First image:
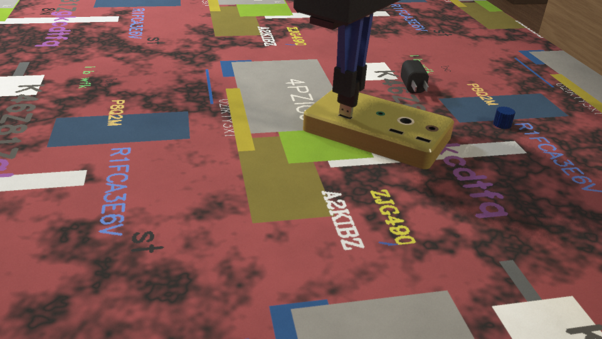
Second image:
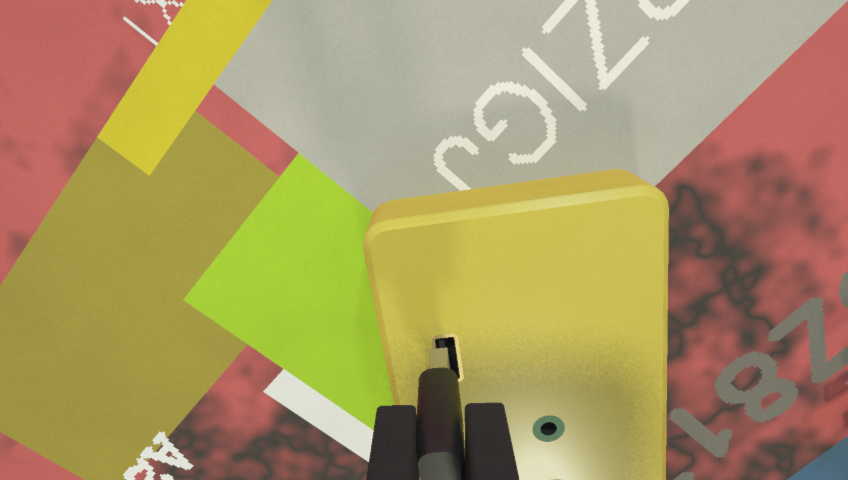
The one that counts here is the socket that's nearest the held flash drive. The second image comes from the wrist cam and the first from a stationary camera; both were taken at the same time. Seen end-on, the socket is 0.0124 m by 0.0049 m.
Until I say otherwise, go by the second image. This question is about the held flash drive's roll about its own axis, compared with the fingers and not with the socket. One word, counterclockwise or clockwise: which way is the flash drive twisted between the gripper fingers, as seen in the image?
counterclockwise

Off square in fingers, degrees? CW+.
-5°

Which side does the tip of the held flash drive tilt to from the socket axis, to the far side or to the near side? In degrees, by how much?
near side, 2 deg

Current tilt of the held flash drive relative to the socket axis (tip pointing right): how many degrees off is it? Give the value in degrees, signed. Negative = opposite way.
1

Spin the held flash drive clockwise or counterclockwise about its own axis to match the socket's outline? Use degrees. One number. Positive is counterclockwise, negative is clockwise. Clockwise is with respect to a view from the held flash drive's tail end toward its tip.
1
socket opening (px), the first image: (345, 116)
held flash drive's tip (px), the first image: (345, 114)
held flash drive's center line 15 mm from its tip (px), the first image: (347, 100)
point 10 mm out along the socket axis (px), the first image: (346, 106)
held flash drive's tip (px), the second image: (440, 368)
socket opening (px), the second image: (447, 359)
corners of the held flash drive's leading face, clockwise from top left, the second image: (429, 348), (447, 346), (452, 387), (434, 388)
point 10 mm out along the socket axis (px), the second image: (449, 382)
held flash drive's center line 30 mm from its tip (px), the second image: (441, 462)
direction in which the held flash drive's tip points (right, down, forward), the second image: [0.01, -0.37, 0.93]
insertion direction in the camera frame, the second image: [0.00, -0.33, 0.94]
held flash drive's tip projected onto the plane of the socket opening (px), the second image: (440, 362)
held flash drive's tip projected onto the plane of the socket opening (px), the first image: (345, 117)
